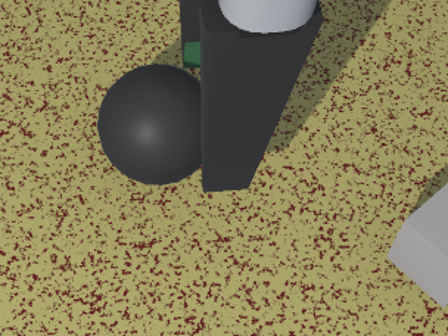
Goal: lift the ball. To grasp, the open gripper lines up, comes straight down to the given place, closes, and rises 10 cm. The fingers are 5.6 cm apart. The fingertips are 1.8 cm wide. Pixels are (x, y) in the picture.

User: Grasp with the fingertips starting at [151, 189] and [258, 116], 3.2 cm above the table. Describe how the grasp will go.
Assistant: A finger catches its edge, and pushes it aside.
